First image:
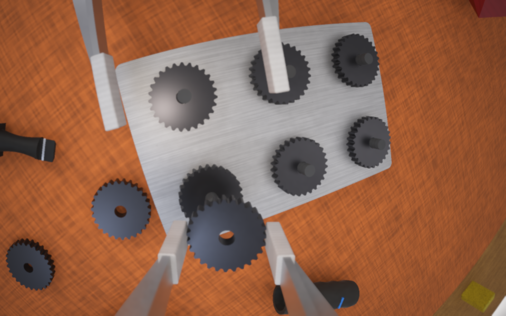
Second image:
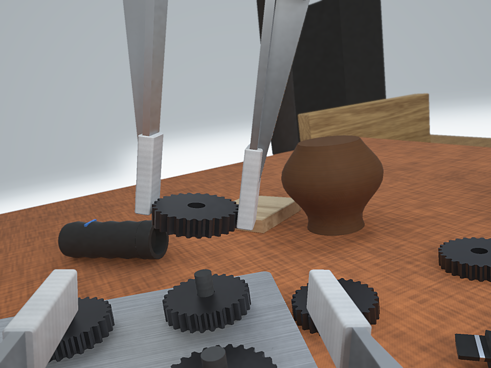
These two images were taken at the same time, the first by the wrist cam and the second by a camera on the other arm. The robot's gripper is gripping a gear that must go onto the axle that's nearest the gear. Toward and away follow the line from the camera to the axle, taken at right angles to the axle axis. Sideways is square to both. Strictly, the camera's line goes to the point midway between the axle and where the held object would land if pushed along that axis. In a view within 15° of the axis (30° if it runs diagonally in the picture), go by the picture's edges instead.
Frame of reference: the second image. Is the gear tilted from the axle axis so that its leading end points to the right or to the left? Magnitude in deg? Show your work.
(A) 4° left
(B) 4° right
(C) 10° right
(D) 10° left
Leading end at (195, 222)
10 mm back along its center line: (196, 201)
If it were straight, that would be at (192, 200)
The difference has a component of 4.0 px to the right
At about 2.24 px/mm, that's 4.0 / 2.24 = 1.8 mm
Its back end leans asin(1.8 / 10) = 10° that way, so its leading end points to the left
So: D

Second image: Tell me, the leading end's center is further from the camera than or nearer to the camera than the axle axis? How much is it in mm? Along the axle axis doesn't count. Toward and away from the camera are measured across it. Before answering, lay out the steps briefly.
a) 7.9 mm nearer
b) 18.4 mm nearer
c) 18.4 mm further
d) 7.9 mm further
The second image: leading end at (195, 222), axle at (202, 272)
The first image: leading end at (226, 231), axle at (214, 203)
Let g be the gap along the axis, d the offset away from the second image's camera, and s the offset to the right in the second image
s ≈ 0.5 mm
In the second image it looks 23.0 mm out along the axis: 0.92 g + 0.4 d = 23.0
In the first image it looks 15.1 mm out along the axis: 0.37 g + 0.91 d - 0.19 s = 15.1
Solving: g = 21.5 mm, d = 7.9 mm
So: d

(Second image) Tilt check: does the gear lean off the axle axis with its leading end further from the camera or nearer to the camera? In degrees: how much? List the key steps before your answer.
If it were straight, the gear would be seen about 73° from end-on
It's seen about 70° from end-on
Its back end leans 73 - 70 = 3° nearer to the camera, so its leading end points further from the camera
So: 3° further
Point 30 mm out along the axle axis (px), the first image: (226, 224)
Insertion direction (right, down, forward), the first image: [-0.33, -0.19, 0.93]
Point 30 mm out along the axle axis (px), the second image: (192, 209)
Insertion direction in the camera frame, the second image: [0.13, 0.97, 0.22]
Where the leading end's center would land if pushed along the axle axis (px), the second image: (202, 265)
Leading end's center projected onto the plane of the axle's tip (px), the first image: (217, 216)
